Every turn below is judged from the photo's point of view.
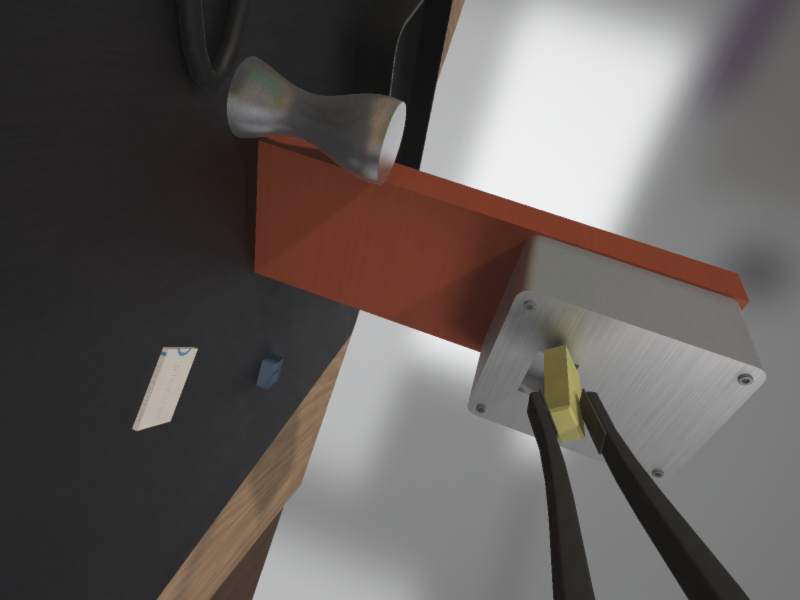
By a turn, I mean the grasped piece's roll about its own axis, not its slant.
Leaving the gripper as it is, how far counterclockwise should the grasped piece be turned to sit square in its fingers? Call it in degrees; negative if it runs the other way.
-27.9
